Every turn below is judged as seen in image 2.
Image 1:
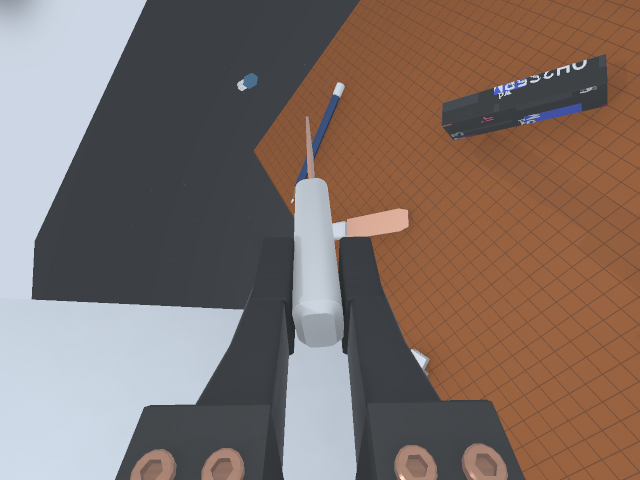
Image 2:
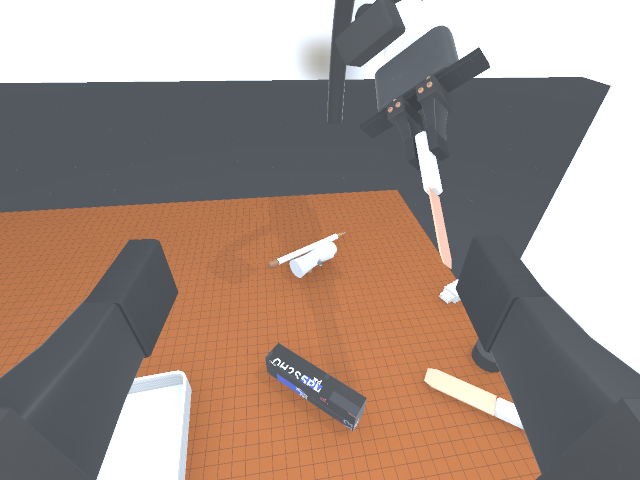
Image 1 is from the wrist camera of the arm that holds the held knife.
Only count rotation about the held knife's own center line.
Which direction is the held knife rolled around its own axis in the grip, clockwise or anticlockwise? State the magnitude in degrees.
clockwise, 5.6 degrees

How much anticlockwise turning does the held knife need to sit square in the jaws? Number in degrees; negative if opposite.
5.6
